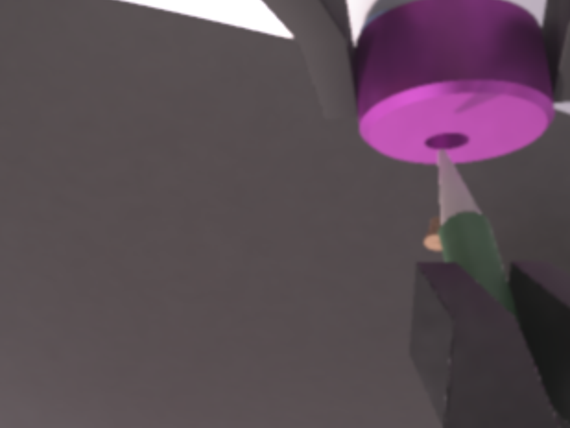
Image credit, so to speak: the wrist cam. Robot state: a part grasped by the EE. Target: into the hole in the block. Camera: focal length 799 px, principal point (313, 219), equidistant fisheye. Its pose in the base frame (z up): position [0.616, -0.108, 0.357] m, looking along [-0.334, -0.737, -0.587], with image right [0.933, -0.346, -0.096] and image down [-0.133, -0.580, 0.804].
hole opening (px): (447, 141)
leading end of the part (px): (441, 152)
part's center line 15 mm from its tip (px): (457, 207)
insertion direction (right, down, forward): [-0.03, -0.96, 0.29]
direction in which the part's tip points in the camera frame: [-0.10, -0.76, 0.64]
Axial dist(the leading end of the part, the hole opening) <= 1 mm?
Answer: no
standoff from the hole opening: 7 mm
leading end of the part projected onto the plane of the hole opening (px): (438, 119)
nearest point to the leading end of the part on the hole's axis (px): (450, 172)
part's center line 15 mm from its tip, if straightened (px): (448, 222)
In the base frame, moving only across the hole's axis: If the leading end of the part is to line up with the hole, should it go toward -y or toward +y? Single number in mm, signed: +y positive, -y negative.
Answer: -12
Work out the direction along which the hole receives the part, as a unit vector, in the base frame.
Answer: [0.00, 0.36, -0.93]
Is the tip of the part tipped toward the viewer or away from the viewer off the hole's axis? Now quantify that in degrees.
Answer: 23° away
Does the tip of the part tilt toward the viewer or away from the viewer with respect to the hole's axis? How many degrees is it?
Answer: 23° away
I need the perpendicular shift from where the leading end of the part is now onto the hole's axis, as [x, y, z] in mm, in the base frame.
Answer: [-0.9, -12.1, -4.6]
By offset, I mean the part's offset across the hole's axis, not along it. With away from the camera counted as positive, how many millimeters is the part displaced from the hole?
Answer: -13 mm
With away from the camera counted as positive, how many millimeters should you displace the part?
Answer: 13 mm
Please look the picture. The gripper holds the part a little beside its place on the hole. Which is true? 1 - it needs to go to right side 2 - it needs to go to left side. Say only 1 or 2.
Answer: 1
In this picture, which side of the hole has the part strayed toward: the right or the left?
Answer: It has strayed toward the left.
